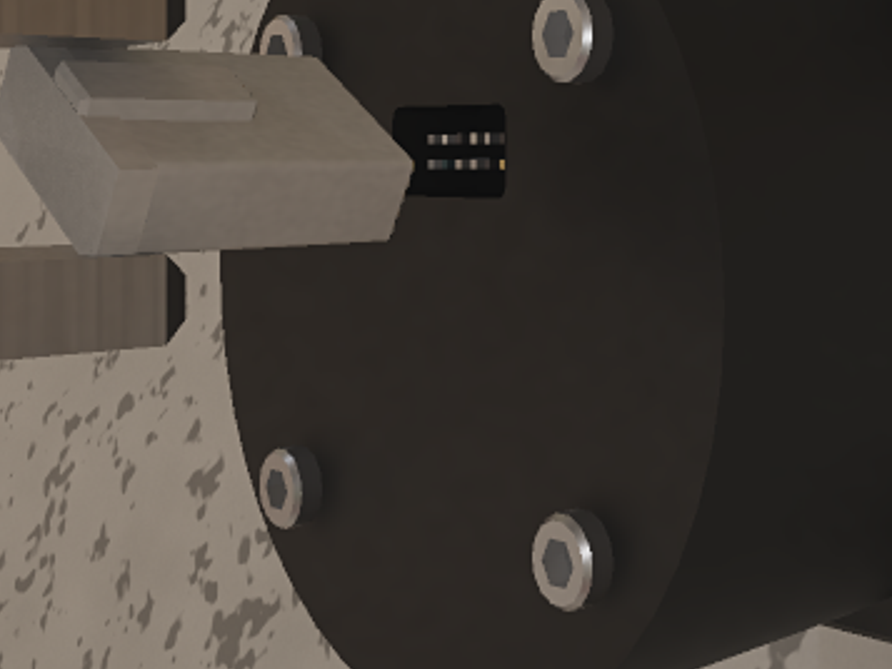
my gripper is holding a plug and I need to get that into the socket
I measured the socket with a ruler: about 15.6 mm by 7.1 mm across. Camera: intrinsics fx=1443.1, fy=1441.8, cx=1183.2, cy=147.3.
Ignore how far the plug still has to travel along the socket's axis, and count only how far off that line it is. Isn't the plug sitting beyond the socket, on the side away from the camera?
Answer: No
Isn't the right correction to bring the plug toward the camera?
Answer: No
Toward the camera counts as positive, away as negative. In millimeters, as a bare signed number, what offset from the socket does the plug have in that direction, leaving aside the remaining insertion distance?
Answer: 5.1
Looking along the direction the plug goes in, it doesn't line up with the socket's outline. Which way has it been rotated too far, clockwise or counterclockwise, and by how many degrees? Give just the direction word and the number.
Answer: clockwise 31
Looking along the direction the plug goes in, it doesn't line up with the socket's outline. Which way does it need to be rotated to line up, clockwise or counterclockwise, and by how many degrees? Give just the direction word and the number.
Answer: counterclockwise 31
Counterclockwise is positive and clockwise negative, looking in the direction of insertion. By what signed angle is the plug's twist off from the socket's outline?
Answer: -31°
